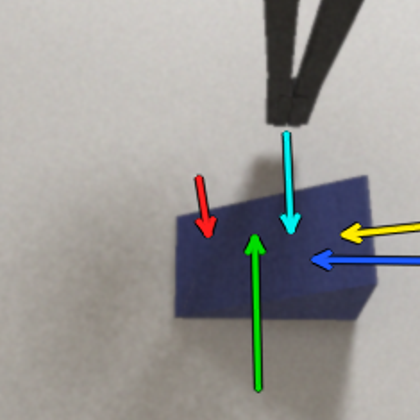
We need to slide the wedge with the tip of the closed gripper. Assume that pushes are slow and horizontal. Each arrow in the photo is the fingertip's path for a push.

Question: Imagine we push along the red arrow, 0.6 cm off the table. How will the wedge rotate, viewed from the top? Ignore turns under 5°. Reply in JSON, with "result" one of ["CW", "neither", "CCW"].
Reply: {"result": "CCW"}
